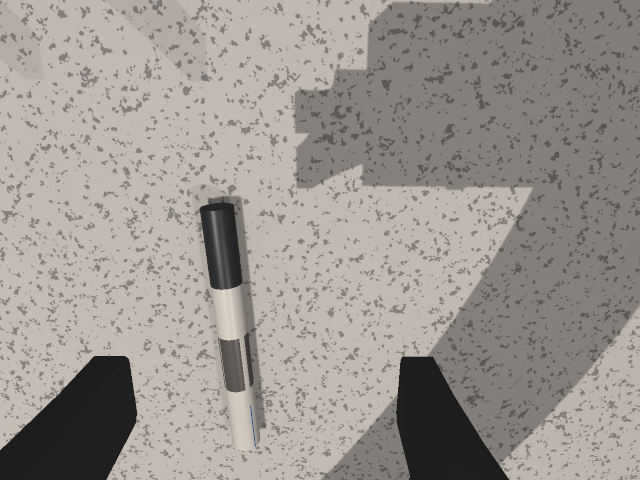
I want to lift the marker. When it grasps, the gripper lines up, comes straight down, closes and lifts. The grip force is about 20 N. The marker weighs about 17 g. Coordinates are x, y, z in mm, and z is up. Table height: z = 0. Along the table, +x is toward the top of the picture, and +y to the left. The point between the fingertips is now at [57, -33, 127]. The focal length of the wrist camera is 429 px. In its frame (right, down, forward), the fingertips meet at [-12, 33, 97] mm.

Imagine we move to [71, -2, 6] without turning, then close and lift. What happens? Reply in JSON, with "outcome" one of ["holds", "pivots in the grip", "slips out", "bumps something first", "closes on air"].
{"outcome": "holds"}
